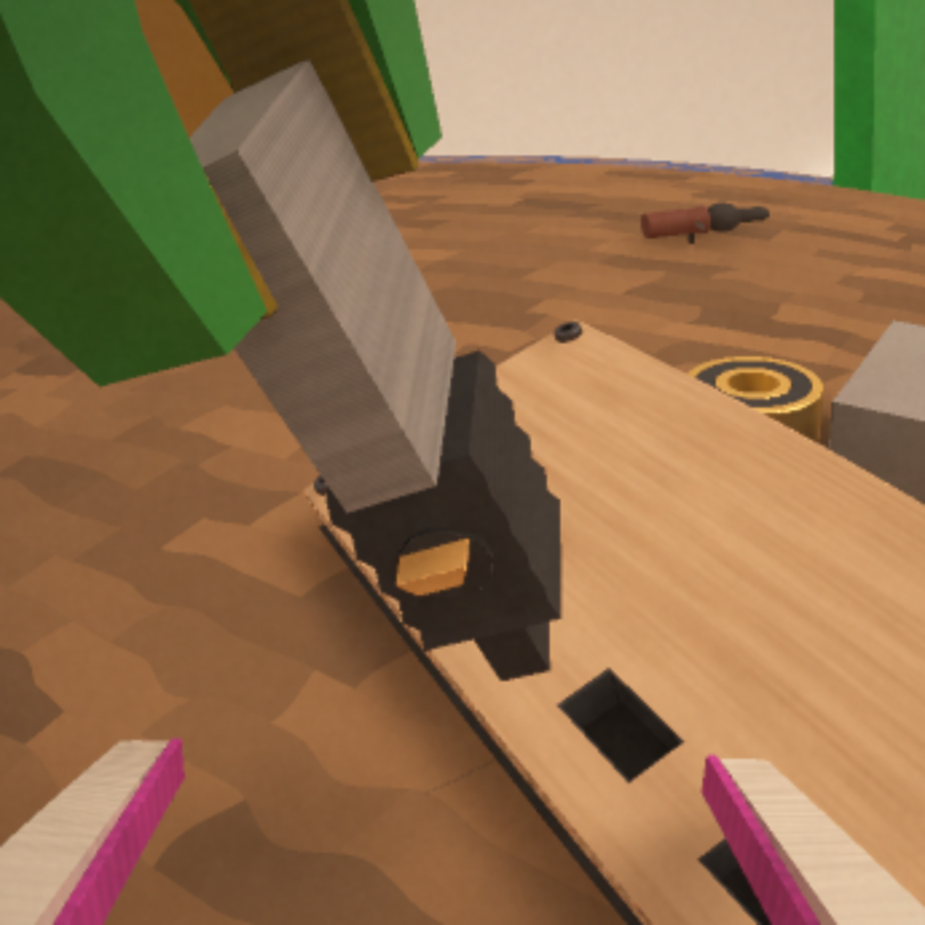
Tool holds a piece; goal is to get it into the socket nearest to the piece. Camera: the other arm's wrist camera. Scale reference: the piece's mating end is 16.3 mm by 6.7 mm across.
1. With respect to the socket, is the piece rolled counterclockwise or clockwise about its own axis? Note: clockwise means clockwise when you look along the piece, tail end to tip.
Clockwise

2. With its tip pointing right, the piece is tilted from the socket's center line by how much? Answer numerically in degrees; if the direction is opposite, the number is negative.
+2

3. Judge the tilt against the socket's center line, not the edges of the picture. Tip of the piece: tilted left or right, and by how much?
Right by 2°

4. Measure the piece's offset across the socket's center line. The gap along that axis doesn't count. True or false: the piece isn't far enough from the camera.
False

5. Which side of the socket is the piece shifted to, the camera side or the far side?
The far side, 4.4 mm.

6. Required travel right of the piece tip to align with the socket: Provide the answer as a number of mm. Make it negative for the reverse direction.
+5.7

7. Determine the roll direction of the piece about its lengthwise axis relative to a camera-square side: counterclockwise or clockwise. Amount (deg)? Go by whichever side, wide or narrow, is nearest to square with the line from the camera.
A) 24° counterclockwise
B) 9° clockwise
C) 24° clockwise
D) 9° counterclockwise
C

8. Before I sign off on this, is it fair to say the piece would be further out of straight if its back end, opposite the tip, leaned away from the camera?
No

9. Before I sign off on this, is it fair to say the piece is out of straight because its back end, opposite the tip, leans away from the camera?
No

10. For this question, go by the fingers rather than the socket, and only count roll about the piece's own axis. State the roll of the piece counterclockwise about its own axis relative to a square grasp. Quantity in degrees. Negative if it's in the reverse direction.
+18

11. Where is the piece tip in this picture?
[527, 629]

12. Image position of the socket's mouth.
[618, 722]

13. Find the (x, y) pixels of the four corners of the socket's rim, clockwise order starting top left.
[560, 704], [608, 670], [680, 741], [629, 779]

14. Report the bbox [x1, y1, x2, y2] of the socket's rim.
[560, 670, 680, 779]

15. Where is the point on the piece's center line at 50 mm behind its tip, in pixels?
[348, 324]

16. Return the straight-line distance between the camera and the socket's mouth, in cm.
13.7 cm

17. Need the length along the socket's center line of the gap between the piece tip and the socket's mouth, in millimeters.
19.9 mm

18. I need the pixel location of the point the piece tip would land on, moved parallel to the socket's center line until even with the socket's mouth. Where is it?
[572, 718]

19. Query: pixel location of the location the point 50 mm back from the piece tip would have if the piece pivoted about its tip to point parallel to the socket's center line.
[364, 305]

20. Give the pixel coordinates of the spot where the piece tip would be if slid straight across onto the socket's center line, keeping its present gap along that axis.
[577, 631]
